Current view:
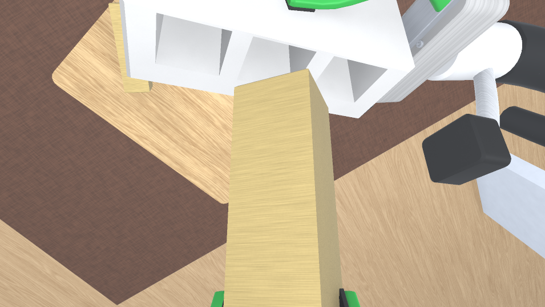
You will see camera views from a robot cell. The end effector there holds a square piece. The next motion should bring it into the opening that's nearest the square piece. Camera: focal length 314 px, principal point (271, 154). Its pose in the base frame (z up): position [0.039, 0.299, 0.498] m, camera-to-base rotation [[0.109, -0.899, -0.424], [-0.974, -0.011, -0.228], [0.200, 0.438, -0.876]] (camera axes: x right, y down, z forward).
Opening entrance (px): (274, 66)
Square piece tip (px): (283, 96)
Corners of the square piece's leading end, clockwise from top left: (237, 85), (306, 68), (325, 105), (266, 117)
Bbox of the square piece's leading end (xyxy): [237, 68, 325, 117]
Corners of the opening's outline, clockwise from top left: (253, 36), (316, 51), (291, 90), (236, 79)
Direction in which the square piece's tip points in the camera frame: [0.00, -0.93, 0.37]
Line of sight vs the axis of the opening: 49°
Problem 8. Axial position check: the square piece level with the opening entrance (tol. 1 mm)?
No
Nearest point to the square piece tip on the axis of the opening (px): (276, 112)
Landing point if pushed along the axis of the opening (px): (281, 48)
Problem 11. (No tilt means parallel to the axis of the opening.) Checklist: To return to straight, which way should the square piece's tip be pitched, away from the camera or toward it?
The tip should be pitched 4° away from the camera.
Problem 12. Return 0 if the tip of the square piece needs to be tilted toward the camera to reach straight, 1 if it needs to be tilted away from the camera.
1
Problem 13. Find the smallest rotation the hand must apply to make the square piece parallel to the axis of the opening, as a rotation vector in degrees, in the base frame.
[1, 4, 0]
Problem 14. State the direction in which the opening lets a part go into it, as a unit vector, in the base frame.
[0.63, -0.06, -0.78]
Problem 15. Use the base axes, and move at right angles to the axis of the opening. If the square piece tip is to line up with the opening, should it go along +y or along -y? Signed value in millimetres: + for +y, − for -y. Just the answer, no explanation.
0
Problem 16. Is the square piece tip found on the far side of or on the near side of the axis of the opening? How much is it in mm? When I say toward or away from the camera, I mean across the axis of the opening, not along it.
Near side, 13 mm
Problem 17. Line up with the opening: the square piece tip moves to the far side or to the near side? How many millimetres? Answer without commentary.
Far side, 13 mm
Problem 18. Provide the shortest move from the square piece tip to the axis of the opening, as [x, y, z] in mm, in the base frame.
[-10.7, 0.5, -8.7]
